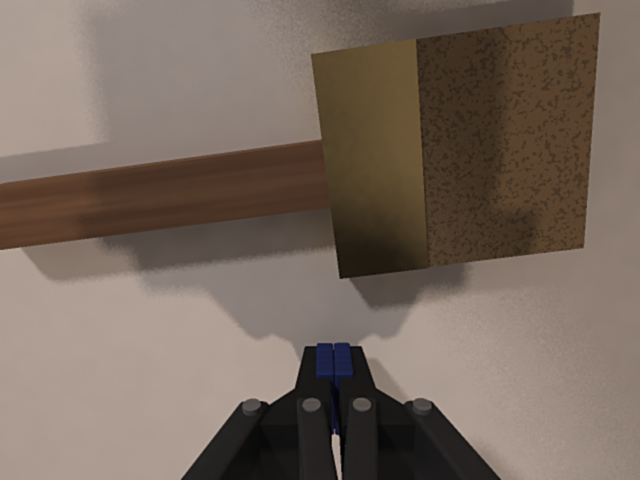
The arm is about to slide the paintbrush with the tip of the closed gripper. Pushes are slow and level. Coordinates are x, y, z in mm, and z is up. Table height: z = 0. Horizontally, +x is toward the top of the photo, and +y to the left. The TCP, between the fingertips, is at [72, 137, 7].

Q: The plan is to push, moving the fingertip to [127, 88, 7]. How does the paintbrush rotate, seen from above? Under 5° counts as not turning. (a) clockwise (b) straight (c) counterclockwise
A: c

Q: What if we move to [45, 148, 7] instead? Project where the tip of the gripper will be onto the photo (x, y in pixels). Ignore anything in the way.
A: [303, 435]
